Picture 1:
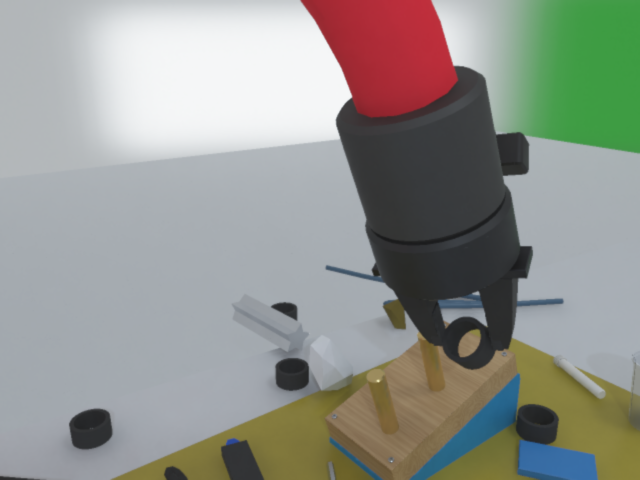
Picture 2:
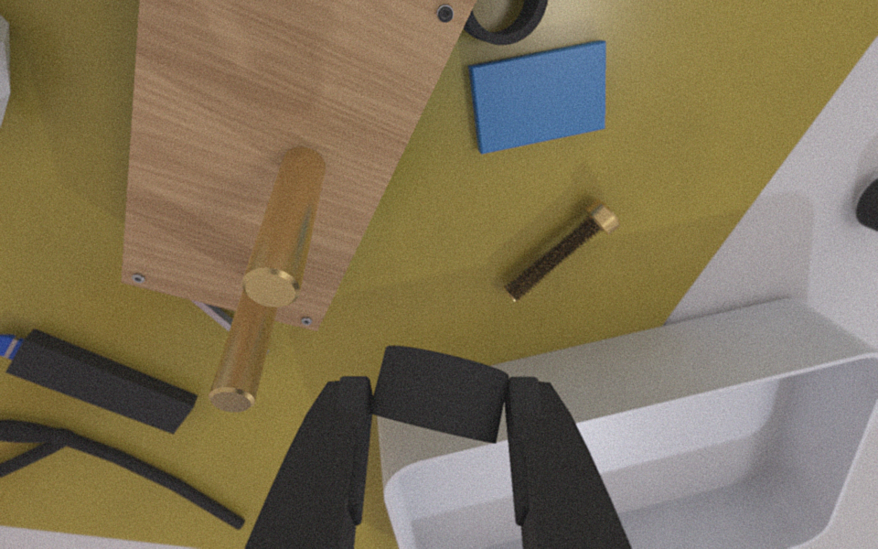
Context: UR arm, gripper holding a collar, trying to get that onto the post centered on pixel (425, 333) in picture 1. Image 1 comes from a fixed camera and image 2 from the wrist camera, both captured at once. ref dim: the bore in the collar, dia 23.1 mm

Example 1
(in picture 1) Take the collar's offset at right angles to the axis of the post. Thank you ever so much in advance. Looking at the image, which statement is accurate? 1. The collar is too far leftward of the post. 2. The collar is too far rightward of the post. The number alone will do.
2
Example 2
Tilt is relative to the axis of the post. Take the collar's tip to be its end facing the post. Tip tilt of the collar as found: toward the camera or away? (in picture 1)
As found, the tip is tilted 23° away from the camera.
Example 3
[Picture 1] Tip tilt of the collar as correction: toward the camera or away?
As correction, the tip should be tilted 23° toward the camera.
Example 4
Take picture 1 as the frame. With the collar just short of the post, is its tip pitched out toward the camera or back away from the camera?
Back away from the camera
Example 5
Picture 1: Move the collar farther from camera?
Yes
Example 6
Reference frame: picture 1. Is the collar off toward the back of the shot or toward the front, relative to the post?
Toward the front
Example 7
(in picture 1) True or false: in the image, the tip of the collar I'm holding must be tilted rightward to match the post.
False
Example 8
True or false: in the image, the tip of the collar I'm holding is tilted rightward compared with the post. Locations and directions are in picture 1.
True
